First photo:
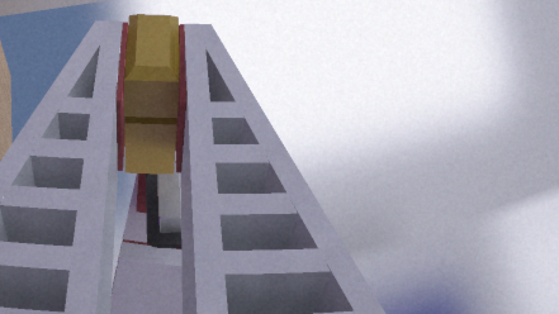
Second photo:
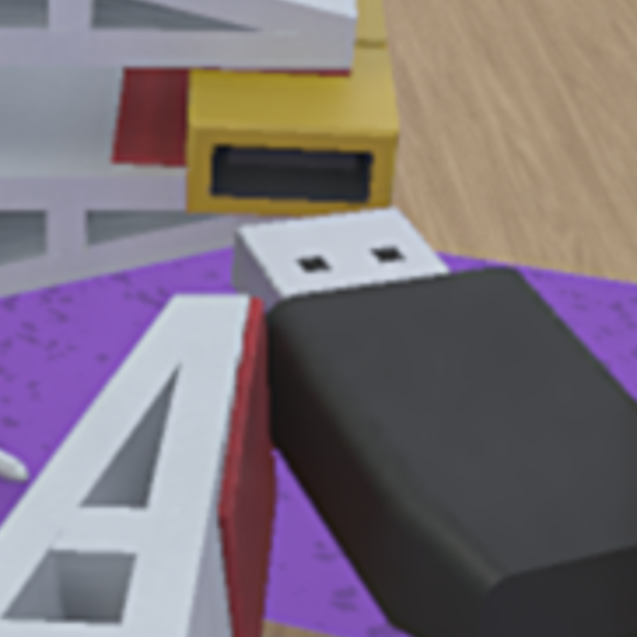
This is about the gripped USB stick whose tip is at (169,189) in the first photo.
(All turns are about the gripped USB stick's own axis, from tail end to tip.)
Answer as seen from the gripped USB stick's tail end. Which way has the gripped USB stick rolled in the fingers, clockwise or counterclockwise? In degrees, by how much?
clockwise, 9°
